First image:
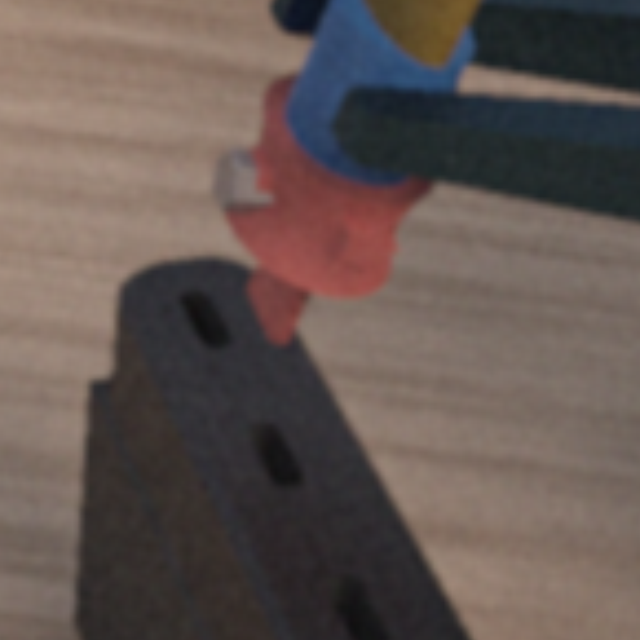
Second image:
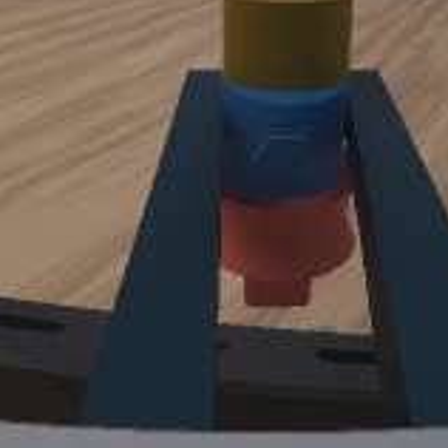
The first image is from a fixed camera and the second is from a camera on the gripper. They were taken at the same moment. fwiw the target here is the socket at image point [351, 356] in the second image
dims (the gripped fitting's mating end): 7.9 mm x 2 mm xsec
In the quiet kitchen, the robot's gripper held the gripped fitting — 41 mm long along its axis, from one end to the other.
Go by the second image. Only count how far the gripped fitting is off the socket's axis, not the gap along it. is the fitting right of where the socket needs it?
no
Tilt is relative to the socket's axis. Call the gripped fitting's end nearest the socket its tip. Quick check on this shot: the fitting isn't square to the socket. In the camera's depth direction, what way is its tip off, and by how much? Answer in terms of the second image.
Away from the camera, 14°
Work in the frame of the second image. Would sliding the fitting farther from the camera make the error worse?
No
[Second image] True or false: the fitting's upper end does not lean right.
true
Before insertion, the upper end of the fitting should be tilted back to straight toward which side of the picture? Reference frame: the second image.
Right
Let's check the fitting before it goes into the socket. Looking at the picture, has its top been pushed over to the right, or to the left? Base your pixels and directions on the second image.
Left
